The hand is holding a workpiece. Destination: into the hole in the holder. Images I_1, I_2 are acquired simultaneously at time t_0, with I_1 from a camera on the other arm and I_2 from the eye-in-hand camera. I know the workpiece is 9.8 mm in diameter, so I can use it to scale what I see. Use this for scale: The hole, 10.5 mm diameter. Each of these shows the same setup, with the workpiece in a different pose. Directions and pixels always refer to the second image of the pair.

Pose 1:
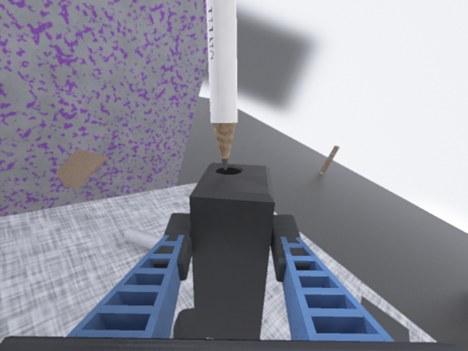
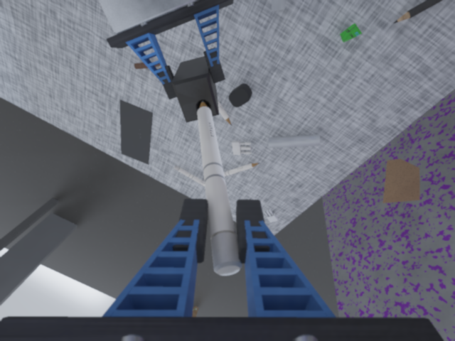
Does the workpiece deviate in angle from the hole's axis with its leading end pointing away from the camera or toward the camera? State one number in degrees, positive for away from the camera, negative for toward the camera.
-5

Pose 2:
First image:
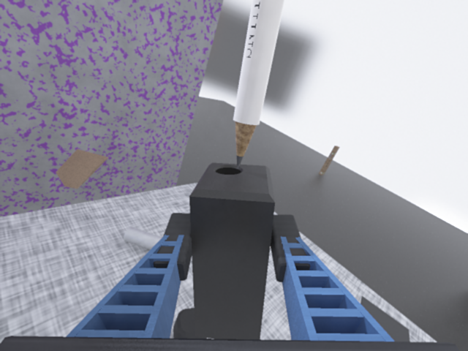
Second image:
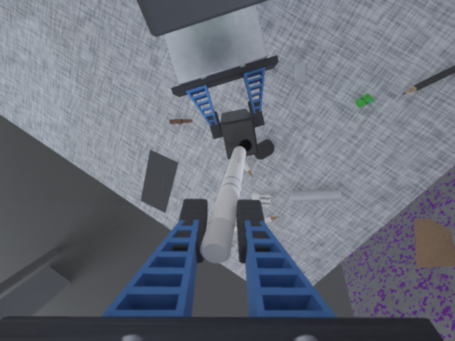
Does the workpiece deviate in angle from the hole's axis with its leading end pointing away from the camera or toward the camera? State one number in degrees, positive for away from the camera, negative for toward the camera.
2

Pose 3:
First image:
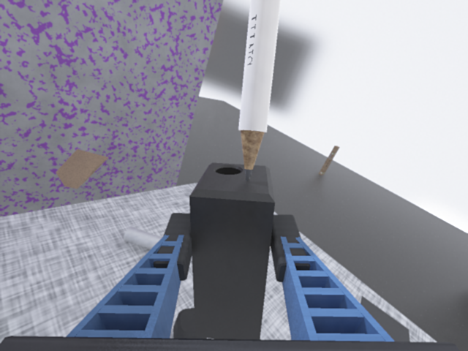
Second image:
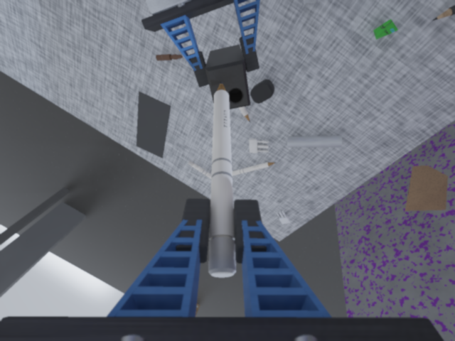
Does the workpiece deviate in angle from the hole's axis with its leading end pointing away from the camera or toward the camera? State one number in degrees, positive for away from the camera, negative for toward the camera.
-14

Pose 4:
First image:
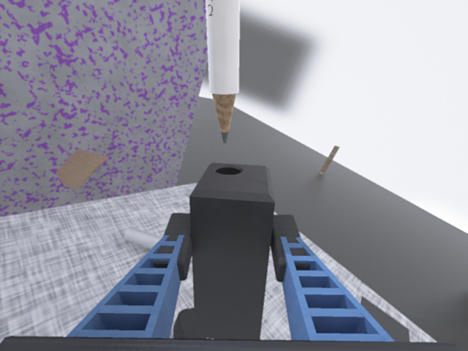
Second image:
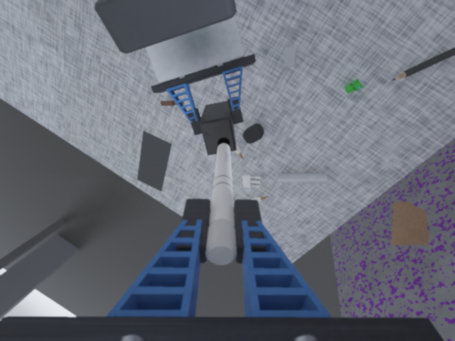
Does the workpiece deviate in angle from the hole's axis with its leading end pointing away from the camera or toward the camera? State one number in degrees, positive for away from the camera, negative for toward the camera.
6

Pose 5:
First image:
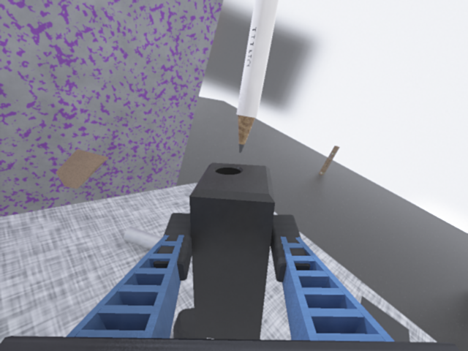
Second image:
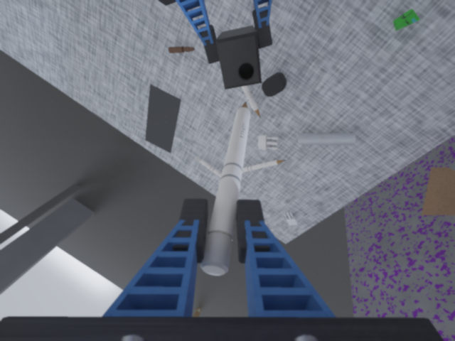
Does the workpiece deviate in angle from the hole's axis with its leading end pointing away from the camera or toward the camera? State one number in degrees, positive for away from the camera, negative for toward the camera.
-6
